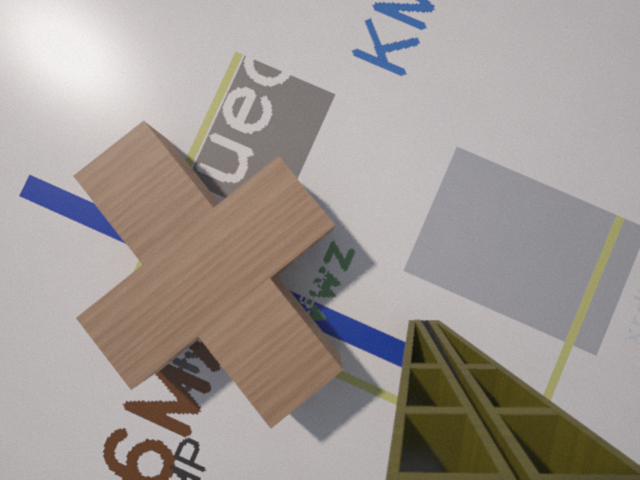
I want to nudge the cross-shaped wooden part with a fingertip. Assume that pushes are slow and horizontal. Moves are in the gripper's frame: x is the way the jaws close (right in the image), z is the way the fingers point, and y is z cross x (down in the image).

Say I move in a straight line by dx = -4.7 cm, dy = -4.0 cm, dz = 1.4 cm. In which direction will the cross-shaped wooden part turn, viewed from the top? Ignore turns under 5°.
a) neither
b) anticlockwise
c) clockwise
b

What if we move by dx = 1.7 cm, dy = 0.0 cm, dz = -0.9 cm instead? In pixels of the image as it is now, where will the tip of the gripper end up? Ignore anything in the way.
(487, 361)

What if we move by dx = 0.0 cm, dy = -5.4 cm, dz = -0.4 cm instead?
(441, 174)
